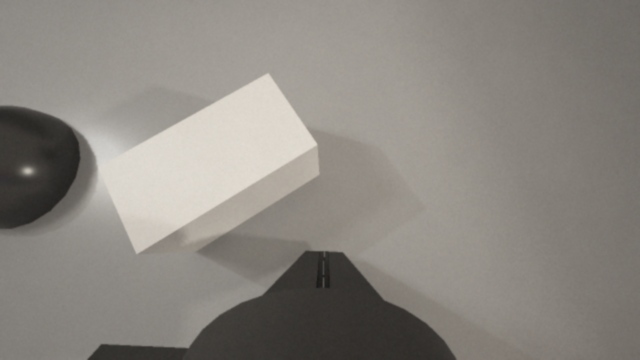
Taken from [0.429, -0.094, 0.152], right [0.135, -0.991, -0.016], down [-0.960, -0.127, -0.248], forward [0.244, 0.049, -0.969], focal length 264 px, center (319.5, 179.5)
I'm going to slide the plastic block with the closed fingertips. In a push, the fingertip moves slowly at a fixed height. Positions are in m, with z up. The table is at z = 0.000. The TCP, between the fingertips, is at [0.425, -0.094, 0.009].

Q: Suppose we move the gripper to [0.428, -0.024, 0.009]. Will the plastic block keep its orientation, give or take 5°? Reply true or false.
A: false

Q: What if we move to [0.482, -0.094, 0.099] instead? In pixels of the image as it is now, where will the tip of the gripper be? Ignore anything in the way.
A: [354, 23]

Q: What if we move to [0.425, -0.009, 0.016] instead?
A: [158, 232]

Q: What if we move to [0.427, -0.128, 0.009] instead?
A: [388, 260]
